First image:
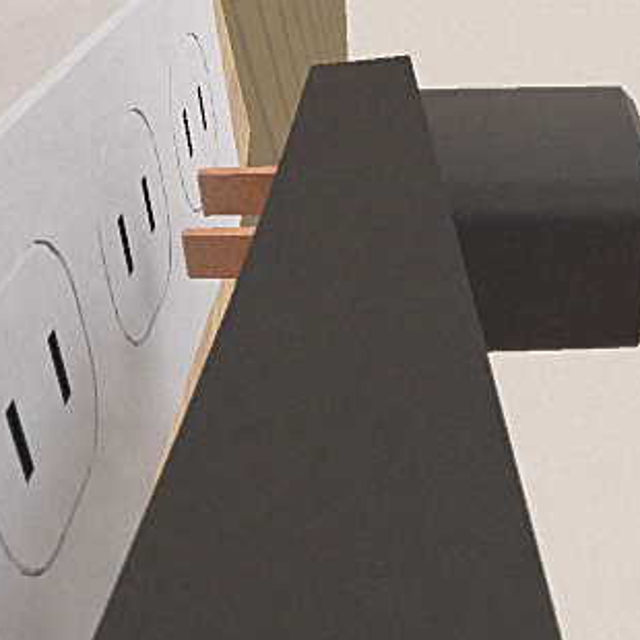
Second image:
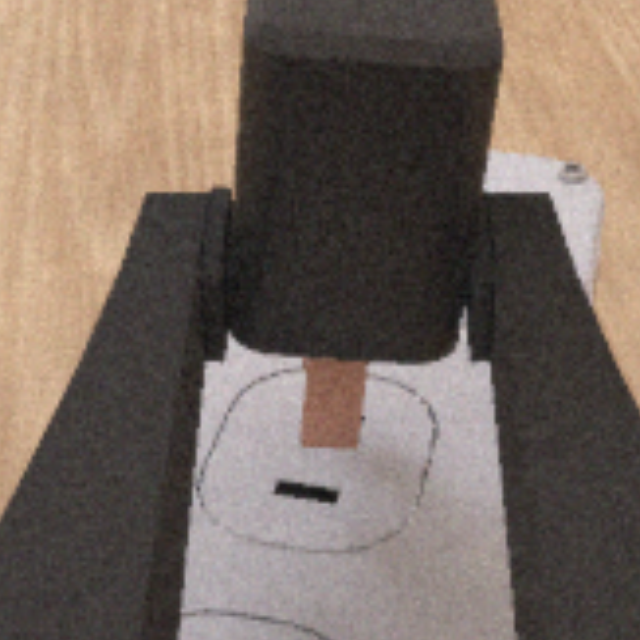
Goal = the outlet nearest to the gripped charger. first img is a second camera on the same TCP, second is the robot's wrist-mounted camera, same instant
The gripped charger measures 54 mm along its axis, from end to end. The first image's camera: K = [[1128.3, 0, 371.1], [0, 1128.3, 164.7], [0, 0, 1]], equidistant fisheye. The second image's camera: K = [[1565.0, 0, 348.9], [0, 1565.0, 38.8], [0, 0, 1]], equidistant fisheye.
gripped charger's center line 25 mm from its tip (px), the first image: (399, 218)
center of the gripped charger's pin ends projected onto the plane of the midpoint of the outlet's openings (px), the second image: (329, 450)
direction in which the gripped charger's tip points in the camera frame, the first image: [-1.00, 0.02, 0.03]
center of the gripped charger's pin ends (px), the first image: (192, 221)
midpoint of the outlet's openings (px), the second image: (320, 454)
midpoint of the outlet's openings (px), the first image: (137, 223)
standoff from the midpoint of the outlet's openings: 6.6 mm
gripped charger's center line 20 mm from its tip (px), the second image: (344, 266)
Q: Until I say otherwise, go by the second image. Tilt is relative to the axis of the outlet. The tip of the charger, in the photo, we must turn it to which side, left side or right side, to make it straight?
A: right
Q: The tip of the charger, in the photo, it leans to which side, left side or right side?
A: left
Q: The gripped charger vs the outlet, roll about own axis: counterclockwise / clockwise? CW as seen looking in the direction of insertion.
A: counterclockwise
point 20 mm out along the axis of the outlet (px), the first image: (300, 207)
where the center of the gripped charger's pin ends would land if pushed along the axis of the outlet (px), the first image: (140, 226)
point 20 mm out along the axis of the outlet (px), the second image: (318, 317)
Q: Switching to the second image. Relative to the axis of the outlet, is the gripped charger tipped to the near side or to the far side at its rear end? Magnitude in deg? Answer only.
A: 1 deg to the near side
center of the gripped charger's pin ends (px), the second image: (329, 407)
